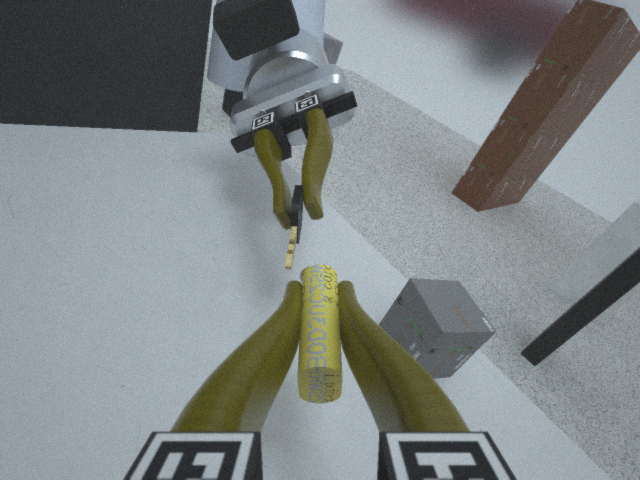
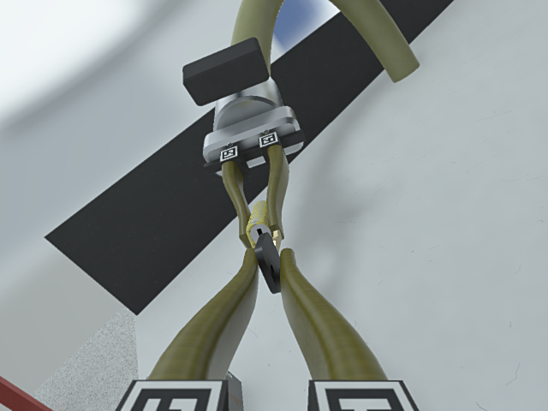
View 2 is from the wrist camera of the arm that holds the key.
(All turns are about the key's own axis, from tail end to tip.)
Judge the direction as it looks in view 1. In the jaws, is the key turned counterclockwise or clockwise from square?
Clockwise
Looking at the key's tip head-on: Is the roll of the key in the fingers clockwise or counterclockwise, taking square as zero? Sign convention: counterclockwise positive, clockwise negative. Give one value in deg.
-22
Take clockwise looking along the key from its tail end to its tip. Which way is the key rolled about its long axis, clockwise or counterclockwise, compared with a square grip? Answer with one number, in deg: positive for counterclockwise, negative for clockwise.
22
